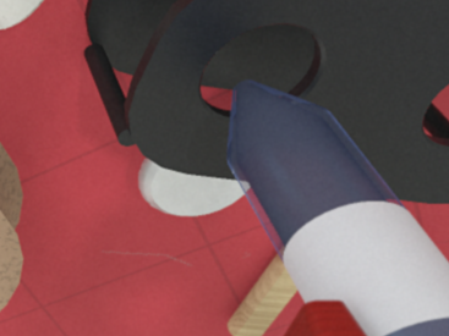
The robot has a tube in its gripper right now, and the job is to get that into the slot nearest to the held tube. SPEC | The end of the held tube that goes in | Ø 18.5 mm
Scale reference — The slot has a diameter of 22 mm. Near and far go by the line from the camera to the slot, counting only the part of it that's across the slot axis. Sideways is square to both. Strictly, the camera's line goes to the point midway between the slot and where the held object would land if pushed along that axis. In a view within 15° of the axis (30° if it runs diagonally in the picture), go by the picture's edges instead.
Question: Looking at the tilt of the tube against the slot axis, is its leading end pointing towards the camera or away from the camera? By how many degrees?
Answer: 0 degrees
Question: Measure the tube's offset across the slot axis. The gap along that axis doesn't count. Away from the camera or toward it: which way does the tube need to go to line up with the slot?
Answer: toward
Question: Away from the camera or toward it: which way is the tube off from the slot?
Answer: away
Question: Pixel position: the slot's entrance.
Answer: (261, 75)
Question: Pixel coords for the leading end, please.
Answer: (244, 89)
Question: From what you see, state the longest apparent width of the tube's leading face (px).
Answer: 26 px
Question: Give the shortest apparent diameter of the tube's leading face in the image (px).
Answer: 17 px
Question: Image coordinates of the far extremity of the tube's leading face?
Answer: (249, 96)
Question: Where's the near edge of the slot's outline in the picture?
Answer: (236, 39)
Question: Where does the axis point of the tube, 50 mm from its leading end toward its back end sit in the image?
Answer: (380, 293)
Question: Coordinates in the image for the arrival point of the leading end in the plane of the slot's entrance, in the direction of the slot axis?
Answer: (244, 89)
